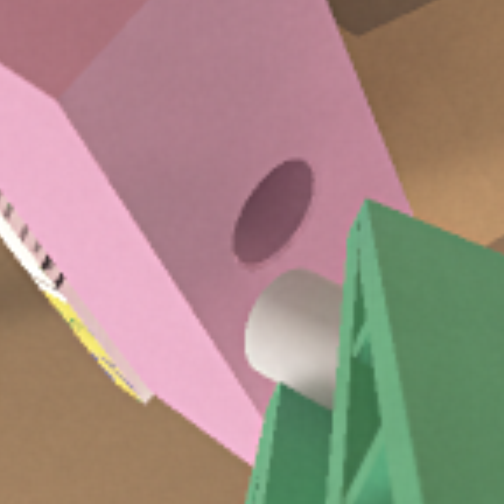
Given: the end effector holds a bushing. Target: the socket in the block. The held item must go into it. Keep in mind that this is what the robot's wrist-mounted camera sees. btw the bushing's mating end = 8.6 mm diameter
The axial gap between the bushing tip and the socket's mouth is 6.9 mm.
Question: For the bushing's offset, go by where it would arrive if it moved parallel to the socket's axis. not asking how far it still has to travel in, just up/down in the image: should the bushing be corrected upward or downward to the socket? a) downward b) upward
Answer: b
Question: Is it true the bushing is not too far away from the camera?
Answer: Yes
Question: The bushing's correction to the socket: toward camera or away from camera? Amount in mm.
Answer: Away from camera, 1.8 mm.
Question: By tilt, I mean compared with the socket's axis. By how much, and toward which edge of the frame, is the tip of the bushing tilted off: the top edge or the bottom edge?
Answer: 6° toward the bottom edge
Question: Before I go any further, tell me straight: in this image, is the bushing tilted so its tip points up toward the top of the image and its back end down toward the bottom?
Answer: No
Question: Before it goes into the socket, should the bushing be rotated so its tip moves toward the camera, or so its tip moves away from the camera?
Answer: It should be rotated so its tip moves toward the camera.
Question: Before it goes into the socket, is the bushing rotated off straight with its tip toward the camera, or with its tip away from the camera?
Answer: It's rotated with its tip away from the camera.
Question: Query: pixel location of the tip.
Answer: (286, 321)
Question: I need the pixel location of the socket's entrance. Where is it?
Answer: (277, 214)
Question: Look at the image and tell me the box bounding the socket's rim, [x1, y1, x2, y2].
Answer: [235, 161, 317, 266]
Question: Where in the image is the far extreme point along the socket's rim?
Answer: (300, 231)
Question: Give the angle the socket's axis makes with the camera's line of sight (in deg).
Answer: 60°
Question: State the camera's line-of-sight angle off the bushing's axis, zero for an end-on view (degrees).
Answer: 52°
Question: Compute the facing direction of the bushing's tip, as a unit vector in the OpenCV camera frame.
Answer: [-0.71, -0.37, 0.60]
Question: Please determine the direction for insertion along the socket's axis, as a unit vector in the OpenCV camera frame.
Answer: [-0.73, -0.51, 0.45]
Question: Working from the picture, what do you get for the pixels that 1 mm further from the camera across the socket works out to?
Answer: 6.5
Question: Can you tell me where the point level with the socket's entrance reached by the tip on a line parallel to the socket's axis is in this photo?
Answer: (221, 277)
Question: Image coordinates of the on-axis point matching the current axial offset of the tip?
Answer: (342, 257)
